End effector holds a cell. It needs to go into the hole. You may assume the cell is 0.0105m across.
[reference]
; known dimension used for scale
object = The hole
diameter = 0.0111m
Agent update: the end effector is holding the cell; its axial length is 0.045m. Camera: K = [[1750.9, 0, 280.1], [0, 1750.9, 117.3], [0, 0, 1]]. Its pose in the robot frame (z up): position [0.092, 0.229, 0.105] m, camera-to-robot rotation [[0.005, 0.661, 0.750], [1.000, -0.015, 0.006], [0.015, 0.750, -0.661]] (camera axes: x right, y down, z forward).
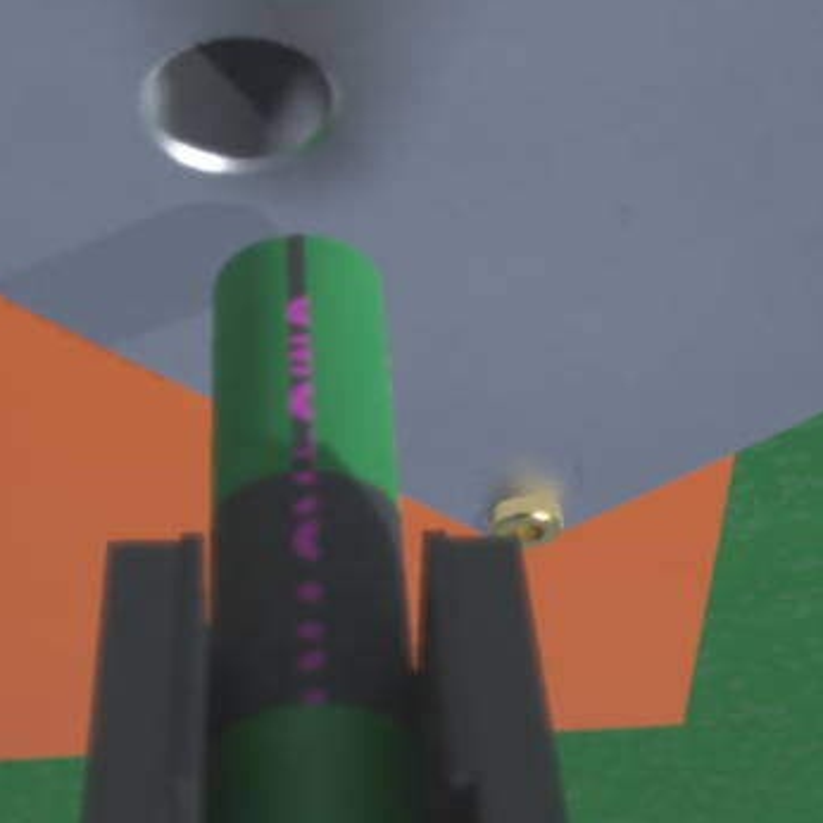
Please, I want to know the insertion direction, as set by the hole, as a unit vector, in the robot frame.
[0.00, 0.00, -1.00]
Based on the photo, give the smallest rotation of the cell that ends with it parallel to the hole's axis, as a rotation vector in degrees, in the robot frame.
[0, 7, 0]
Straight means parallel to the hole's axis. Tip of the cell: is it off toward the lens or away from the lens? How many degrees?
Away from the lens, 7°
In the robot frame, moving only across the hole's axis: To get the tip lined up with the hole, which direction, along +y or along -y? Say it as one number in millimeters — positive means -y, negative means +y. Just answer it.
+3
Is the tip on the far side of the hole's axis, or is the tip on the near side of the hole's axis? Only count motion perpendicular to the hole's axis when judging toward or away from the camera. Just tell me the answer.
Far side
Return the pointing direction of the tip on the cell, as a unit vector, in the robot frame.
[0.11, -0.01, -0.99]
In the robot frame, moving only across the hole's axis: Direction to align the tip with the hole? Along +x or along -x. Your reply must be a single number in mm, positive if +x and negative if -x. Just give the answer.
-10
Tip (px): (297, 288)
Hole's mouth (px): (240, 107)
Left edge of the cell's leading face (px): (216, 290)
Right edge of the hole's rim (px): (332, 106)
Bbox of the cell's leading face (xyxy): [216, 232, 377, 341]
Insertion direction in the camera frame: [-0.01, -0.75, 0.66]
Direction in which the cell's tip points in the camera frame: [-0.02, -0.67, 0.74]
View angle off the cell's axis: 48°
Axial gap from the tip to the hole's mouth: 6 mm
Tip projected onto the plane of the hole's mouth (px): (295, 213)
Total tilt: 7°
